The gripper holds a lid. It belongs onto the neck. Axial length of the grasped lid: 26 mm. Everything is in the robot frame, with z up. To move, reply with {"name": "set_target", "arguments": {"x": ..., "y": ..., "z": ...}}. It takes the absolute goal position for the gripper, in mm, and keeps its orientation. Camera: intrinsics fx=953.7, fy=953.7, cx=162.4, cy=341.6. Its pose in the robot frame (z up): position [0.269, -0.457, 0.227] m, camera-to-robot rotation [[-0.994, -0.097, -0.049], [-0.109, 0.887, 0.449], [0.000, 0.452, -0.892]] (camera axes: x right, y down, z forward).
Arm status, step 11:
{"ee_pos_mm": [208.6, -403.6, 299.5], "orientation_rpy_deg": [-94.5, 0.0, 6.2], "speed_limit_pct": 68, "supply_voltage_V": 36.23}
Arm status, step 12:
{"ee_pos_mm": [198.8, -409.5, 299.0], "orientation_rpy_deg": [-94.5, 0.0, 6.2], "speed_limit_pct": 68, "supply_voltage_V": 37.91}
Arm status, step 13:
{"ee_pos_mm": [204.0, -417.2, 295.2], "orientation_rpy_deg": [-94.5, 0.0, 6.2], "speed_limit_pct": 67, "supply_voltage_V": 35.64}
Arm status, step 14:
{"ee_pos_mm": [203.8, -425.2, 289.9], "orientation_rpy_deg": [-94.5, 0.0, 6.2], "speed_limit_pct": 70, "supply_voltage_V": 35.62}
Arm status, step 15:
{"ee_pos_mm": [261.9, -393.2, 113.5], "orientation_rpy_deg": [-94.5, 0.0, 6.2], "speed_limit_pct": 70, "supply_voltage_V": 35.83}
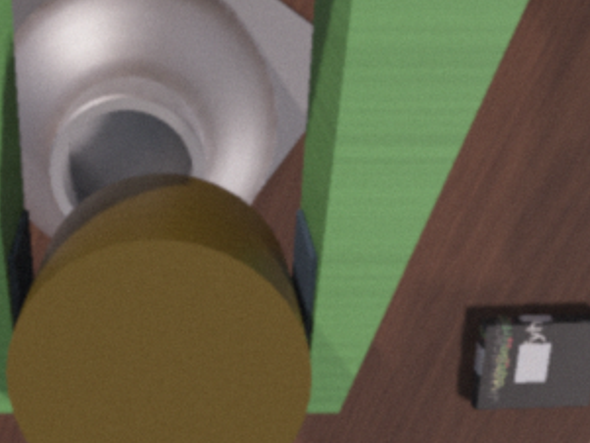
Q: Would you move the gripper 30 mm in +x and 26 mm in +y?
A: {"name": "set_target", "arguments": {"x": 291.9, "y": -367.2, "z": 113.5}}
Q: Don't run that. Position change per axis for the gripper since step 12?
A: [63.1, 16.3, -185.5]
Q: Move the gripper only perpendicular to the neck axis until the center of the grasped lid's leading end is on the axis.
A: {"name": "set_target", "arguments": {"x": 268.8, "y": -396.4, "z": 113.5}}
